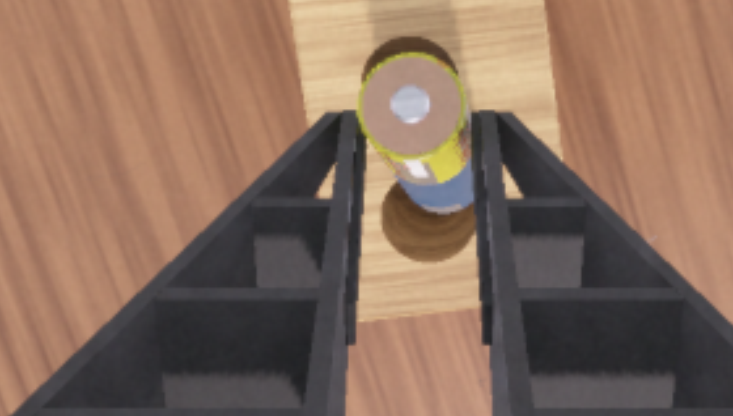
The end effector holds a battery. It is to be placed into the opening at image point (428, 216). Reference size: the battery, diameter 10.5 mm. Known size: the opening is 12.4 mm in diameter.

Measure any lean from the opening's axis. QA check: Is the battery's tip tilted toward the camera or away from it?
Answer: The tip is tilted 23° away from the camera.
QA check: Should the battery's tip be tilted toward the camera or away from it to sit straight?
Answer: The tip should be tilted 23° toward the camera.
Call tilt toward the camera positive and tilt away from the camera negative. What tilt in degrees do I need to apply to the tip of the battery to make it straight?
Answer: +23°
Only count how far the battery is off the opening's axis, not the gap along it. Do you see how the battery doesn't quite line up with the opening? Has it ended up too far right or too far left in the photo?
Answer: It's ended up too far right.
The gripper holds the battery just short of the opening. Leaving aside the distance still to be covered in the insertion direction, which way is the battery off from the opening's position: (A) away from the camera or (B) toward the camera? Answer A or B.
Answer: B
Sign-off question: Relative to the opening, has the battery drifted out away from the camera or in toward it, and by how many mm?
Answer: In toward the camera, 7.3 mm
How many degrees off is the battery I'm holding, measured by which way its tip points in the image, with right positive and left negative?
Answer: 5°
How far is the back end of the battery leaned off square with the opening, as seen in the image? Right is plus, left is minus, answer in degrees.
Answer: -5°
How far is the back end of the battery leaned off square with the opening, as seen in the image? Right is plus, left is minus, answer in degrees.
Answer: -5°
